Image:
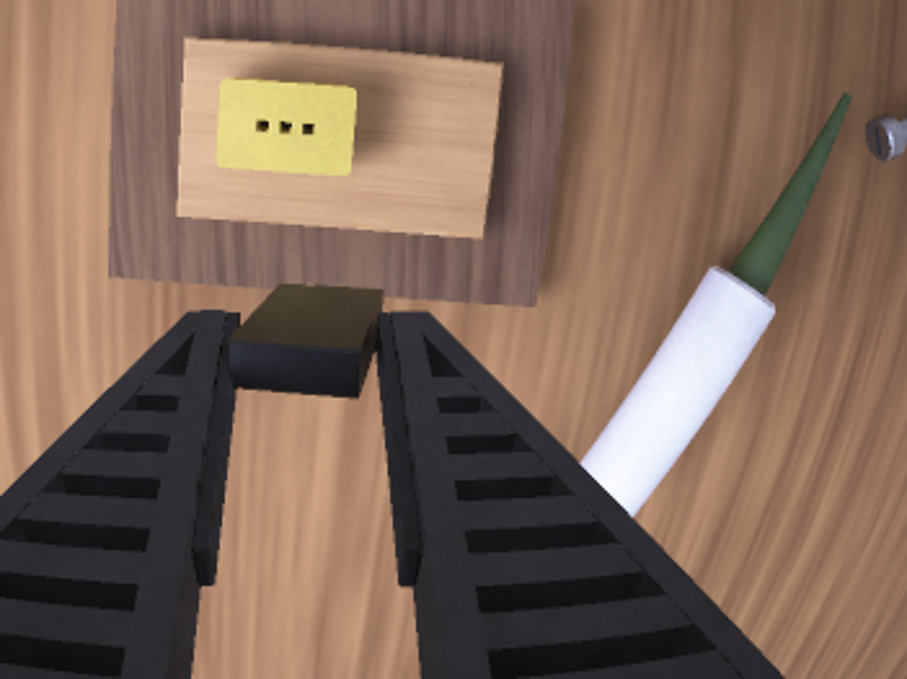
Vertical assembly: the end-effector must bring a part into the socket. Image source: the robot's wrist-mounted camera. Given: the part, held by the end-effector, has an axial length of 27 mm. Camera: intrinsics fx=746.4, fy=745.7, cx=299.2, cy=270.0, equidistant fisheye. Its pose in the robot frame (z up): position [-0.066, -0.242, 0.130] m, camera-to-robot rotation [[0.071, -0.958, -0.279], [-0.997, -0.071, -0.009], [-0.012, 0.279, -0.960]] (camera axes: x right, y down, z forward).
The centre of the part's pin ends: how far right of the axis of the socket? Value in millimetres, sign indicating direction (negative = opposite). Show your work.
Leading end at (340,289), socket at (285,127)
Gap along the axis ≈ 28.1 mm
Pushed straight in, it lands at (333,234)
Its miss has a component of 47.8 px right
Scale that way ≈ 6.54 px/mm
Offset = 47.8 / 6.54 = 7.3 mm
Answer: +7.3
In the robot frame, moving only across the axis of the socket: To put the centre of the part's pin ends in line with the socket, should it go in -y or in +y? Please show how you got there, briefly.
Move right ≈ -7.3 mm, along [0.07, -1.00, 0.00]
Move down in the image ≈ -16.7 mm, along [-1.00, -0.07, 0.00]
y: -7.3 × -1.0 + -16.7 × -0.07 = 8.5 mm
Answer: +y
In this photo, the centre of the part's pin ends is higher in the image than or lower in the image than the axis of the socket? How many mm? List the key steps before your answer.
Leading end at (340,289), socket at (285,127)
Gap along the axis ≈ 28.1 mm
Pushed straight in, it lands at (333,234)
Its miss has a component of 107.1 px down in the image
Scale that way ≈ 6.43 px/mm
Offset = 107.1 / 6.43 = 16.7 mm
Answer: lower, 16.7 mm
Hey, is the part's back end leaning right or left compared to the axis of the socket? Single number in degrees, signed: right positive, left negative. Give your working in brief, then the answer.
Leading end at (340,289)
20 mm back along its center line: (308,343)
If it were straight, that would be at (349,353)
The difference has a component of 41.2 px left
At about 10.65 px/mm, that's 41.2 / 10.65 = 3.9 mm
Its back end leans asin(3.9 / 20) = 11° that way, so its leading end points right
Answer: -11
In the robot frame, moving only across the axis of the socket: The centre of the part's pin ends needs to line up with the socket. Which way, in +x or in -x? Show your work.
Move right ≈ -7.3 mm, along [0.07, -1.00, 0.00]
Move down in the image ≈ -16.7 mm, along [-1.00, -0.07, 0.00]
x: -7.3 × 0.07 + -16.7 × -1.0 = 16.2 mm
Answer: +x
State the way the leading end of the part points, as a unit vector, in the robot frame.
[-0.03, -0.20, -0.98]
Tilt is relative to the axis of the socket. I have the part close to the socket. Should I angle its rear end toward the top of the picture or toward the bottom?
Bottom
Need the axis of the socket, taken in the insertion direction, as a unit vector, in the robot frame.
[0.00, 0.00, -1.00]
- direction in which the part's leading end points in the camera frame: [0.20, -0.23, 0.95]
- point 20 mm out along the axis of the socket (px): (281,141)
